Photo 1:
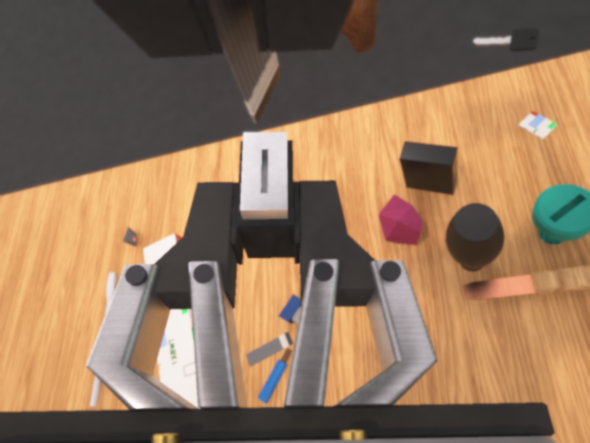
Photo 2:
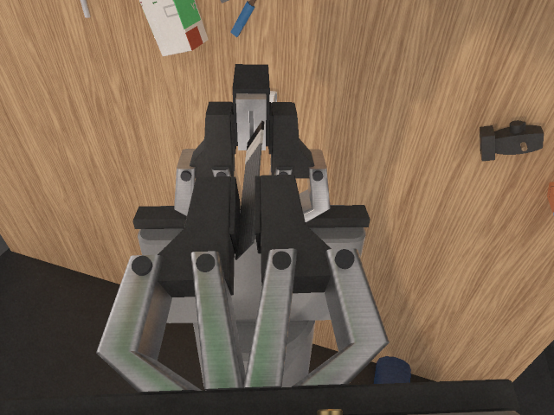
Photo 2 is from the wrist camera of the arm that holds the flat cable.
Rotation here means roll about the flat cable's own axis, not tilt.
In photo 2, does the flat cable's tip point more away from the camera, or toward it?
away

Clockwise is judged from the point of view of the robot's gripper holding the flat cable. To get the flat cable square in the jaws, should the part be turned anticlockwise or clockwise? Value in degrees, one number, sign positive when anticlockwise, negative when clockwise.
+28

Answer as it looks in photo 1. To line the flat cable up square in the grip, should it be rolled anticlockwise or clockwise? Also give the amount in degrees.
28 deg anticlockwise
